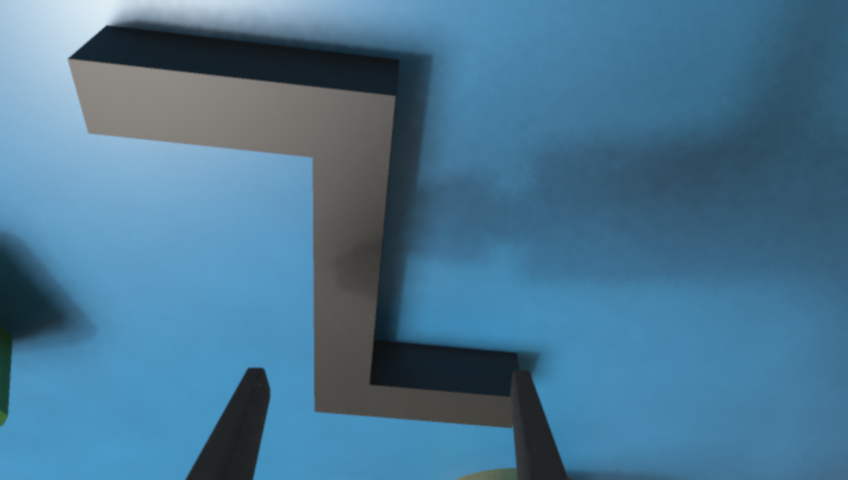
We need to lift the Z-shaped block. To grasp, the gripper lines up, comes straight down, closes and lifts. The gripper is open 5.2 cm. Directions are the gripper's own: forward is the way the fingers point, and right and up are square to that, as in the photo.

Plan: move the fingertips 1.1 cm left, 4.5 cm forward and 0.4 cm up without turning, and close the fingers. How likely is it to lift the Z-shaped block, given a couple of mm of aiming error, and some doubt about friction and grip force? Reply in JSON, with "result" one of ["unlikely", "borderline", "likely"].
{"result": "borderline"}

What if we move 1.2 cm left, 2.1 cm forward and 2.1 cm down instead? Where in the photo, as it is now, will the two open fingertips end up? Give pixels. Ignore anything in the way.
(253, 363) and (450, 365)
